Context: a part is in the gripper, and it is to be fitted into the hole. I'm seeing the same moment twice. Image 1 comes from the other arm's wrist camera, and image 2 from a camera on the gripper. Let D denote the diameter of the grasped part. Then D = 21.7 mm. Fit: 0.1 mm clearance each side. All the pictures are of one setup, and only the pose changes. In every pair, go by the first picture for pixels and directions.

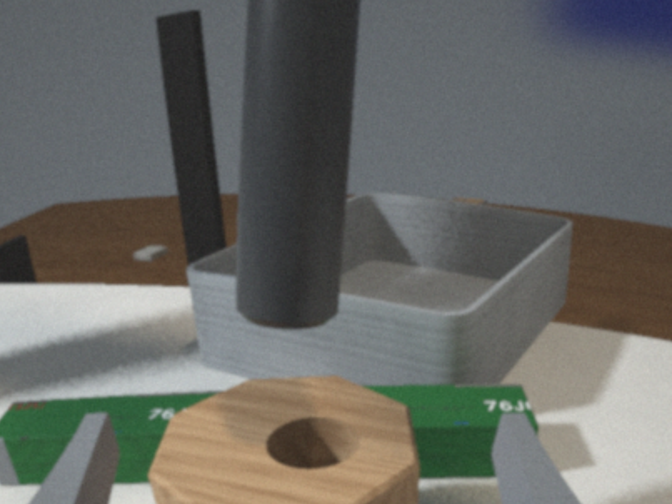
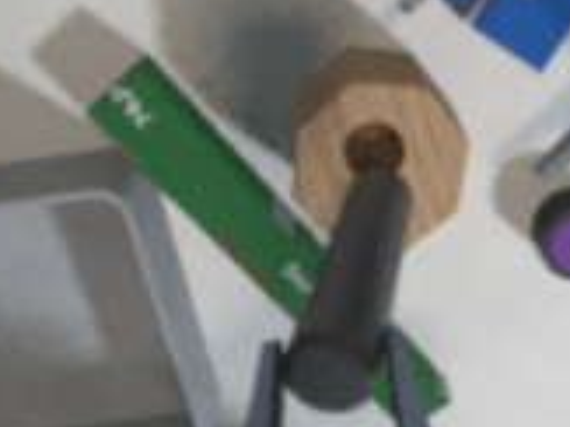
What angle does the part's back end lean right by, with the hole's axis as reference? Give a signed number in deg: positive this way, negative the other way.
7.4
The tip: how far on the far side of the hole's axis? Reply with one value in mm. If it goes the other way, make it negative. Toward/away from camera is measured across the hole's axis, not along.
3.1
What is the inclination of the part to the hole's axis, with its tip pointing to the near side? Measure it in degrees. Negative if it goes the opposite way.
6.3
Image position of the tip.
(286, 317)

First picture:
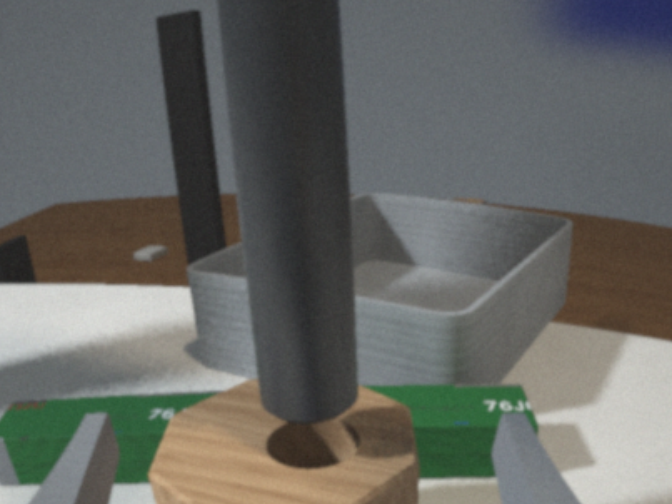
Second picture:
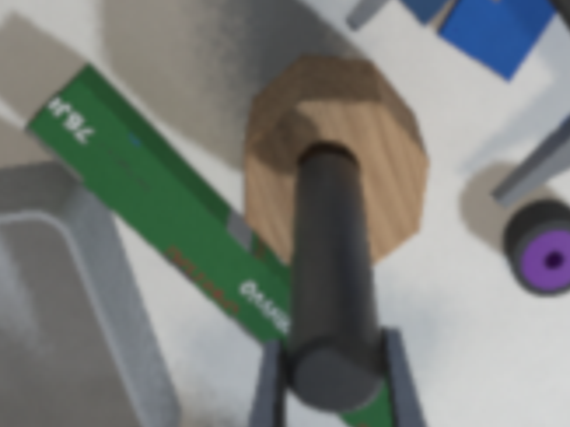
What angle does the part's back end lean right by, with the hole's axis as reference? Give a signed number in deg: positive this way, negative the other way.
0.0
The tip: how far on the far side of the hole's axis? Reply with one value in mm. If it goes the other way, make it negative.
0.0
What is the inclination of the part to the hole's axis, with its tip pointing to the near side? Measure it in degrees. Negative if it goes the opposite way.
0.0
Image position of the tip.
(309, 403)

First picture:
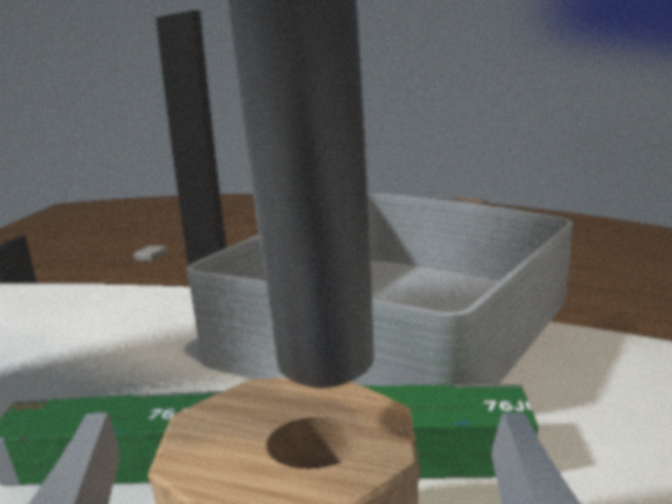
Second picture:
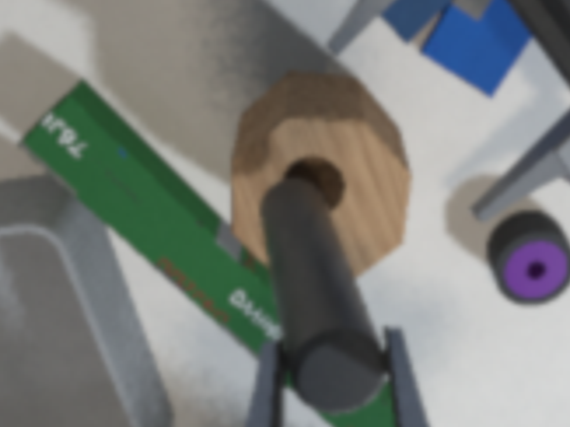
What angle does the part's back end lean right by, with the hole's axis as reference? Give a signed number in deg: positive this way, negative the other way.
-1.2
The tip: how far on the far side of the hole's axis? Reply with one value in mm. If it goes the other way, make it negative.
5.2
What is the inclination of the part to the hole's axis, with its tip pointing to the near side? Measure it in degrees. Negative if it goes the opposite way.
-8.4
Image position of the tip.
(326, 364)

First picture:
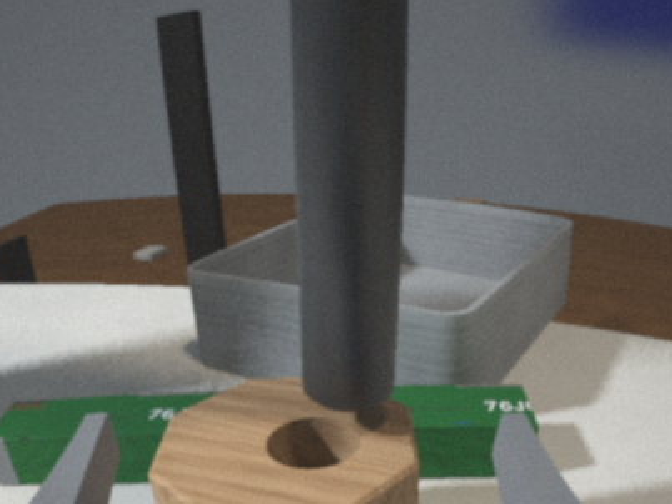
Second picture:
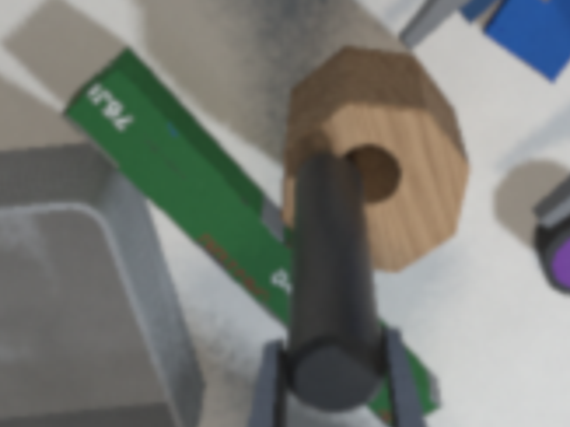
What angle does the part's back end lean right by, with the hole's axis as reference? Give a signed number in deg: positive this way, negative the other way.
2.5
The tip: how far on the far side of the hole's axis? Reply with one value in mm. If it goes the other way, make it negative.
9.4
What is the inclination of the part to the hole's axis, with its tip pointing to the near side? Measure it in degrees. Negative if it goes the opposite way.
-4.1
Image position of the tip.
(348, 391)

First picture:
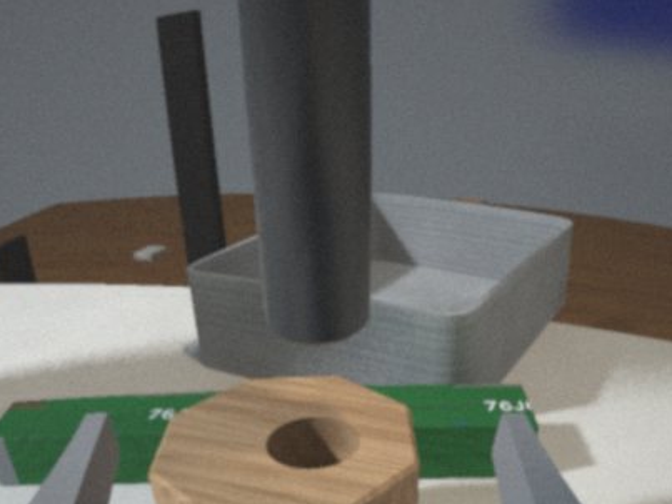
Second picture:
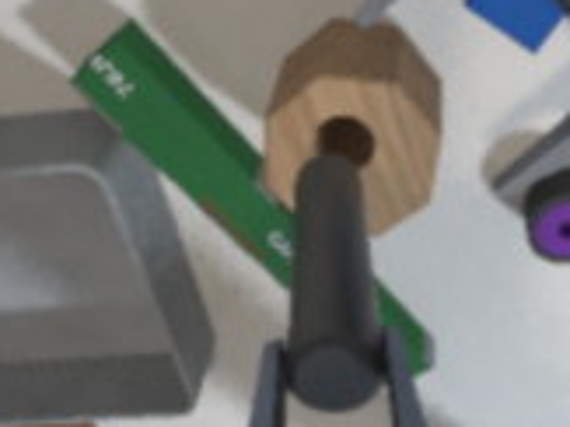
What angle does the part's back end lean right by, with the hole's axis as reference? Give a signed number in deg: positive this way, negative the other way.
1.1
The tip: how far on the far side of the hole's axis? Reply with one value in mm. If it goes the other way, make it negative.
0.8
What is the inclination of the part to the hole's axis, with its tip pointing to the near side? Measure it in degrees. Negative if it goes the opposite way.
-10.0
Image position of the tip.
(318, 321)
